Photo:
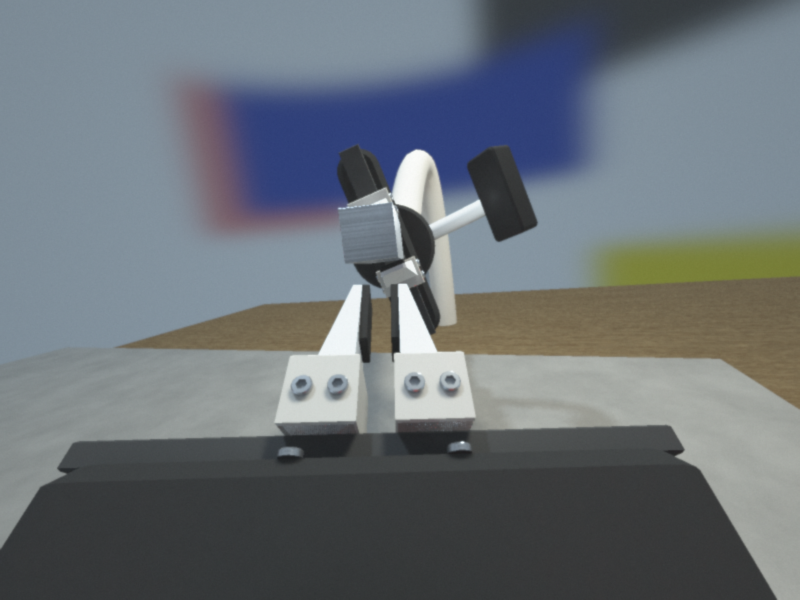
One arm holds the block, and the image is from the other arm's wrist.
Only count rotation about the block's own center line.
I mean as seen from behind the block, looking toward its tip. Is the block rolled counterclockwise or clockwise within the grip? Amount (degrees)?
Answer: counterclockwise, 16 deg
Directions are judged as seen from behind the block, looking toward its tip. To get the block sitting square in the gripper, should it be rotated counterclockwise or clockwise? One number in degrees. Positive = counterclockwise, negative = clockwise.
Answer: -16
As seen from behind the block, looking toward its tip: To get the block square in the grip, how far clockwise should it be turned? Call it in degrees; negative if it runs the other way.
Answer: 16
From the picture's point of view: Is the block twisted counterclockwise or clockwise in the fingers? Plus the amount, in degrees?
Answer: clockwise, 16 deg
